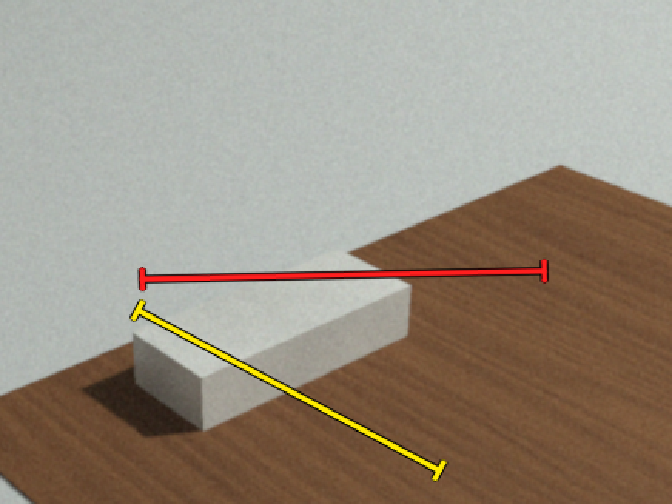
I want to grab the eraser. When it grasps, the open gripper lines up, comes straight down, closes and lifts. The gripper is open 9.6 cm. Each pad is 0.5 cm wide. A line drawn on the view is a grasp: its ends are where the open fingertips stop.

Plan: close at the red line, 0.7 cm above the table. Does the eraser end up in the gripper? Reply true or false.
false
